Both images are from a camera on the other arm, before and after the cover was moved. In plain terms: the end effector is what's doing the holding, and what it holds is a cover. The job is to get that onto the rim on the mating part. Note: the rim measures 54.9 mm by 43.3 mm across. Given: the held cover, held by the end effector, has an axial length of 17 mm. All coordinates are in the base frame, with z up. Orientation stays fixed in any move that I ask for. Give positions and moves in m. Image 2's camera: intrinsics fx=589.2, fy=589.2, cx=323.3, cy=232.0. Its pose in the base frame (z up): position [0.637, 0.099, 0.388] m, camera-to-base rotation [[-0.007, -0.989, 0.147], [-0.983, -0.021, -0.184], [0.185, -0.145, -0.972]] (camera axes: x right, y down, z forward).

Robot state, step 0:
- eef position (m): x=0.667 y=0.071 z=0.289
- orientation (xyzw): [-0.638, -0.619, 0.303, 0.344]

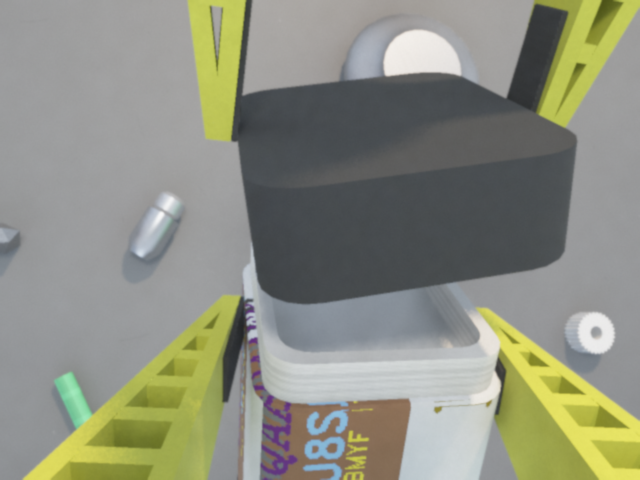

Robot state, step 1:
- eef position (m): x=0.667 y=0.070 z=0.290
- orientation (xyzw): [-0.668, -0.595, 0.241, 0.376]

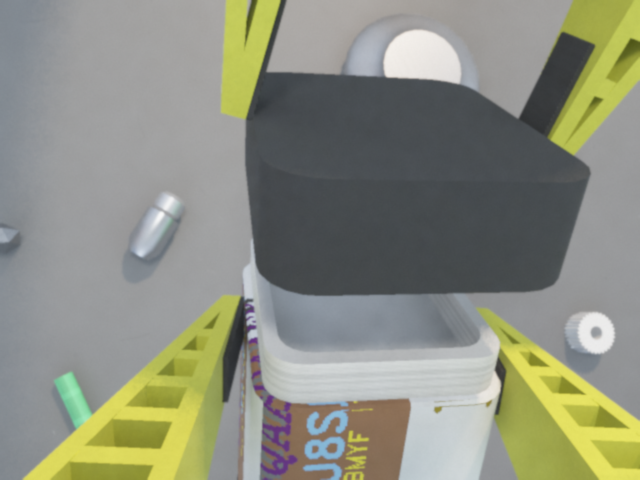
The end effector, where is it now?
x=0.667 y=0.070 z=0.290
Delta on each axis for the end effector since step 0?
x=0.000 y=-0.001 z=0.001
